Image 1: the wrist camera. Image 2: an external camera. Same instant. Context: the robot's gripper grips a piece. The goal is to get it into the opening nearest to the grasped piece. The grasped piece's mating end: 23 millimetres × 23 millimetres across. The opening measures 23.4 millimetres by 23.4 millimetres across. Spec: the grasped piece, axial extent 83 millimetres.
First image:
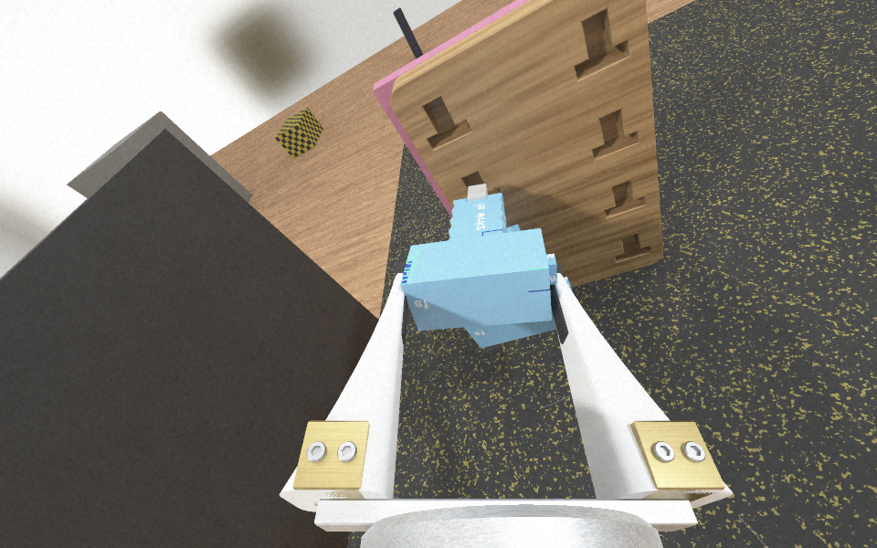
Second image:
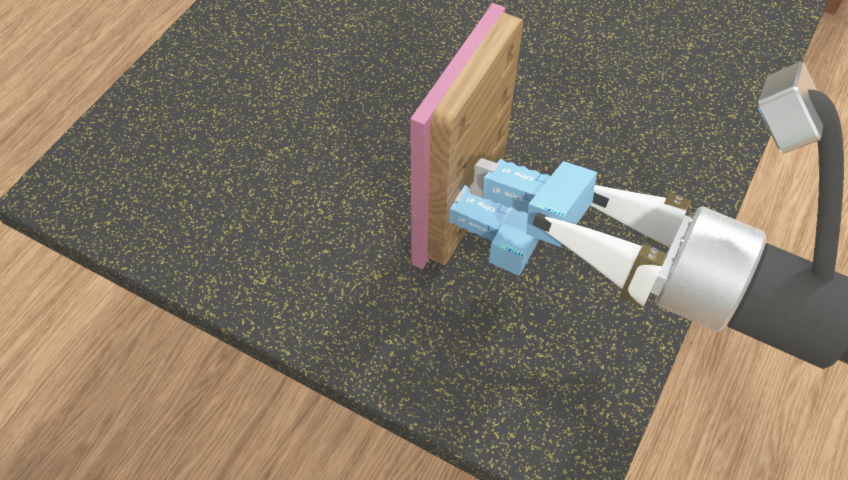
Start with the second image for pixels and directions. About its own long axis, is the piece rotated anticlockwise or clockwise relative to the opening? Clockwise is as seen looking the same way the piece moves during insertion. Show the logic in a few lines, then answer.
Across its tip, its midline runs from (476, 184) to (477, 161)
Matched to the opening, that would run from (478, 182) to (476, 163)
So it's rolled about 13° clockwise
Answer: clockwise

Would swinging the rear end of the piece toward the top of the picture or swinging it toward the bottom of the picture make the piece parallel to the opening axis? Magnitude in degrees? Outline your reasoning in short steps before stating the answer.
Tip at (477, 173)
50 mm back along its center line: (537, 194)
If it were straight, that would be at (537, 199)
The difference has a component of 4.4 px toward the top of the picture
At about 1.36 px/mm, that's 4.4 / 1.36 = 3.2 mm
Its rear end leans asin(3.2 / 50) = 4° that way, so its tip points toward the bottom of the picture
Answer: 4° down

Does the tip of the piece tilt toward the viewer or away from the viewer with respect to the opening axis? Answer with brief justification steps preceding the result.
If it were straight, the piece would be seen about 77° from end-on
It's seen about 68° from end-on
Its rear end leans 77 - 68 = 9° toward the viewer, so its tip points away from the viewer
Answer: away
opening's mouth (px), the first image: (477, 190)
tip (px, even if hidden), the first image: (480, 201)
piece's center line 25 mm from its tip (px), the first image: (479, 225)
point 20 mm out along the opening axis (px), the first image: (480, 210)
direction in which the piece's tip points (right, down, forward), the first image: [0.11, -0.64, 0.76]
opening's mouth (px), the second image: (459, 168)
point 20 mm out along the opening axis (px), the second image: (483, 178)
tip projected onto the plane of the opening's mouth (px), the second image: (460, 166)
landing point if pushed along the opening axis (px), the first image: (478, 187)

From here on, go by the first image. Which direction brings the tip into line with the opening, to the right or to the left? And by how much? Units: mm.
0.9 mm left

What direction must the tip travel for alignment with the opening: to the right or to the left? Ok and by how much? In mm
0.9 mm left

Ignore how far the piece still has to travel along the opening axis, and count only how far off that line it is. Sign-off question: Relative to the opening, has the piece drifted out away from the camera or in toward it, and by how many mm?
In toward the camera, 1.7 mm
